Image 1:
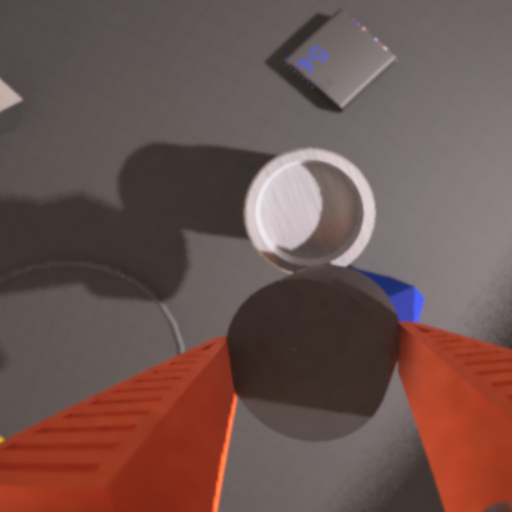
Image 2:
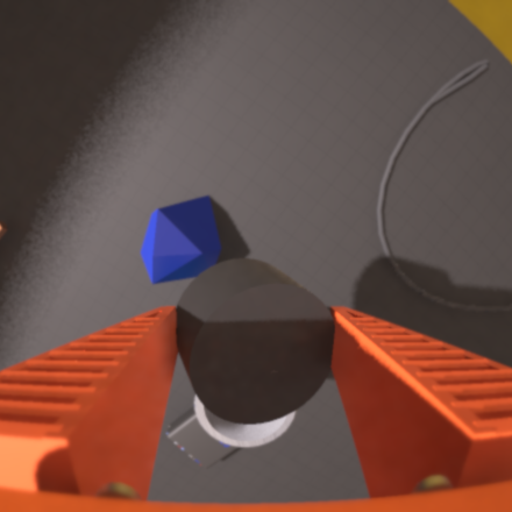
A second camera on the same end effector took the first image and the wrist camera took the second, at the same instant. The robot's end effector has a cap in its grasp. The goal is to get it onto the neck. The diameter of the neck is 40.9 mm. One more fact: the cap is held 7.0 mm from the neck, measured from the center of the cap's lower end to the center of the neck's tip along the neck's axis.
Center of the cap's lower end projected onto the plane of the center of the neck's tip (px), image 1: (328, 329)
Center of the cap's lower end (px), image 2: (238, 322)
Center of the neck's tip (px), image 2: (246, 407)
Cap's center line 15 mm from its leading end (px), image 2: (253, 341)

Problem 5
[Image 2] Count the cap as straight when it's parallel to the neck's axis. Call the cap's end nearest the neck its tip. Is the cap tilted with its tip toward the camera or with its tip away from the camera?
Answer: It's tilted 3° with its tip toward the camera.

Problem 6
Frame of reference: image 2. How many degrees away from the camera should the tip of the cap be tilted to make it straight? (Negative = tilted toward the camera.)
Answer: 3°

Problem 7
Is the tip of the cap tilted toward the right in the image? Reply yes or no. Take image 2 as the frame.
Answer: no

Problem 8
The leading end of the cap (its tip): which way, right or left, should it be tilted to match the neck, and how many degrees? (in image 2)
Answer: Right, 18°
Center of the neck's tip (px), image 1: (309, 213)

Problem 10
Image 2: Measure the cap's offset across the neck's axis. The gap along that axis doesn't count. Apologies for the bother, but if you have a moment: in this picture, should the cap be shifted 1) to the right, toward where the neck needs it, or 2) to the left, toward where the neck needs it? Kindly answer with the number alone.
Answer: 1
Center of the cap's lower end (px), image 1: (329, 335)
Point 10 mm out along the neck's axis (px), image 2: (246, 421)
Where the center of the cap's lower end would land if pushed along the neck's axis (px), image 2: (238, 315)
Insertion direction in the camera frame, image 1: [0.00, -0.36, 0.93]
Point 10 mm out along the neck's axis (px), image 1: (310, 214)
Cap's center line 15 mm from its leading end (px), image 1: (316, 350)
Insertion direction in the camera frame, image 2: [0.00, -0.38, 0.92]

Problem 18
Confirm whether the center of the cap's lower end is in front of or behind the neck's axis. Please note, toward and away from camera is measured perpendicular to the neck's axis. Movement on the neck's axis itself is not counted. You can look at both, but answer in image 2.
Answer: In front
